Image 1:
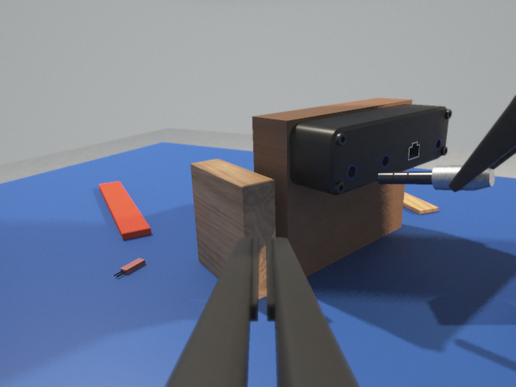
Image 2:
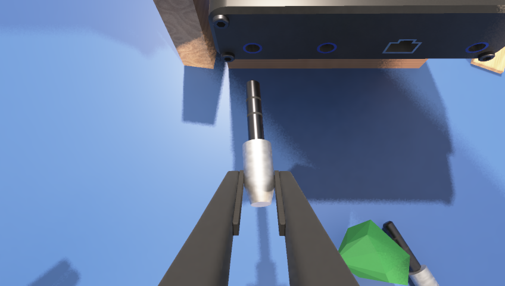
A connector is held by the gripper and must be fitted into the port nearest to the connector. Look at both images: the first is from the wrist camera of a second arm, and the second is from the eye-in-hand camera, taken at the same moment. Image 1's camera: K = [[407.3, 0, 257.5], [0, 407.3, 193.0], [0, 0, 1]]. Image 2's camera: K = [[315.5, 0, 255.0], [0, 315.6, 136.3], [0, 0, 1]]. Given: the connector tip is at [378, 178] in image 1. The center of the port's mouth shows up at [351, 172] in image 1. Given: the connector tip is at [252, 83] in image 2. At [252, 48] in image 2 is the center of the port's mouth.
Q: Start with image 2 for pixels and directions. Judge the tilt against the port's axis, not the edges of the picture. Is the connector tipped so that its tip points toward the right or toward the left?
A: Its tip points toward the left.
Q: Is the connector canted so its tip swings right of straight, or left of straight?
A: Left
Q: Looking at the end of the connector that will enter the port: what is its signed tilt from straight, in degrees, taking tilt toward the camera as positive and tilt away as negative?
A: -11°
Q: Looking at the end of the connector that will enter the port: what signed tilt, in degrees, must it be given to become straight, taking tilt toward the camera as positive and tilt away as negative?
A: 11°
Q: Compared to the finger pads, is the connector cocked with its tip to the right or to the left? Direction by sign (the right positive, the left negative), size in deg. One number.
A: -4
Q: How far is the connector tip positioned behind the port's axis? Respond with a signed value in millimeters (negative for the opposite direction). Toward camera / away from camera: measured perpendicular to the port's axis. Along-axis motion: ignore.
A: 0.0
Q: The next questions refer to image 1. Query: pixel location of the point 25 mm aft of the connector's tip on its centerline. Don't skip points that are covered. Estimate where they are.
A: [426, 177]
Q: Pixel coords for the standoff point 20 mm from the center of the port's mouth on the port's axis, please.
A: [383, 179]
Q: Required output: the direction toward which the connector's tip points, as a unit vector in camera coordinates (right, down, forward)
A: [-0.69, -0.02, 0.72]
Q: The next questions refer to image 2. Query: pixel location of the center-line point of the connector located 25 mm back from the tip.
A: [255, 134]
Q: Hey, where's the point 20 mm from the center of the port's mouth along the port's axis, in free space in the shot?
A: [252, 89]
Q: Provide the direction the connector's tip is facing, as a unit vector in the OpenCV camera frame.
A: [-0.06, -0.89, 0.44]
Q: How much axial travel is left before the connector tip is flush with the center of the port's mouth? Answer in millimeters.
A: 17.1 mm
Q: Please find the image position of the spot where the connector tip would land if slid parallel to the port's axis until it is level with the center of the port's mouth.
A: [252, 48]
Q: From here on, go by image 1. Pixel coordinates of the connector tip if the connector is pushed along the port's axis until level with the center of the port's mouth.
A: [352, 172]
